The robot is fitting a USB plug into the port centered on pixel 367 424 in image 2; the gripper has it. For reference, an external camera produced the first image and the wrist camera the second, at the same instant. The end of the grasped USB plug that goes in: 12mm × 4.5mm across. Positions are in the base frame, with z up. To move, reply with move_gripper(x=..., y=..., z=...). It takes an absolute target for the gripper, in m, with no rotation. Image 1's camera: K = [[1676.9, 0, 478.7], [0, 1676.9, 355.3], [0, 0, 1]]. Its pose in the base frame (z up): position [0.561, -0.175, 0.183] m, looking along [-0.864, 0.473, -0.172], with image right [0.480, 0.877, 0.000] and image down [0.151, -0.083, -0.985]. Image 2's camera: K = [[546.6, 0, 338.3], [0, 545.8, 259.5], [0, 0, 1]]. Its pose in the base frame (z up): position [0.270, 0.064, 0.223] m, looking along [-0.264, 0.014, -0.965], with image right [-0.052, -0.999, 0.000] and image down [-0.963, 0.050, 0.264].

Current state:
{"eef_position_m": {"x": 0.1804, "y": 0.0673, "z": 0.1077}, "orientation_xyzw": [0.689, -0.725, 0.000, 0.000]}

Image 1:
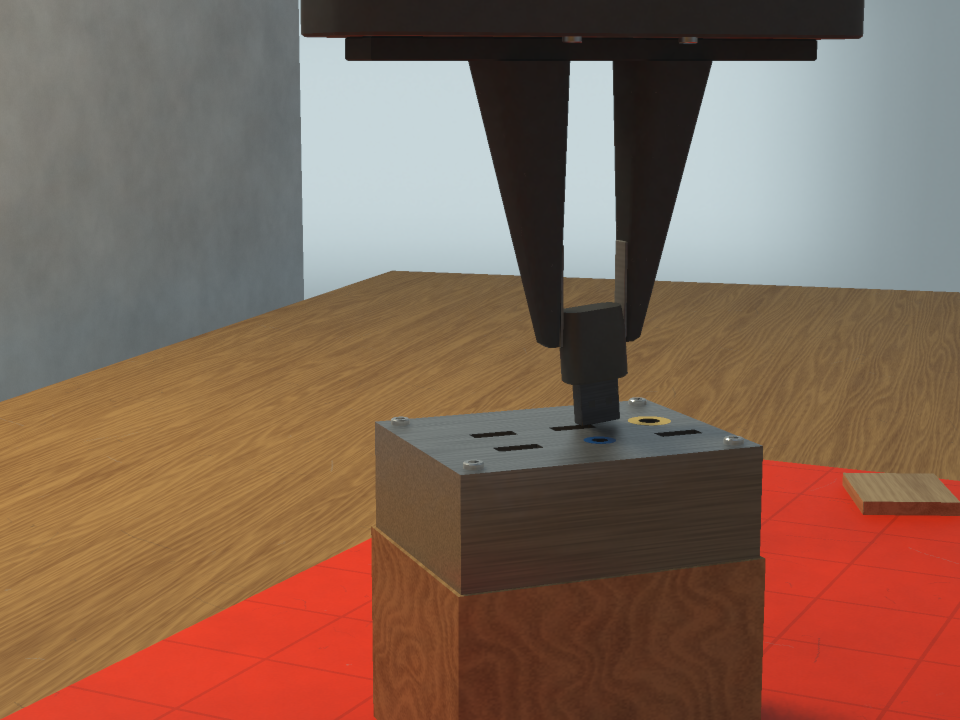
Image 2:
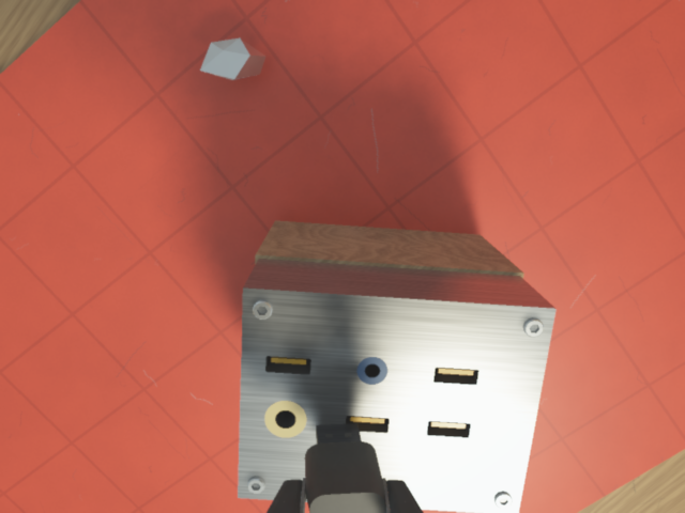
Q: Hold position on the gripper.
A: move_gripper(x=0.1804, y=0.0673, z=0.1077)

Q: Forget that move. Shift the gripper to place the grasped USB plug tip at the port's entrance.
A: move_gripper(x=0.1816, y=0.0586, z=0.1071)
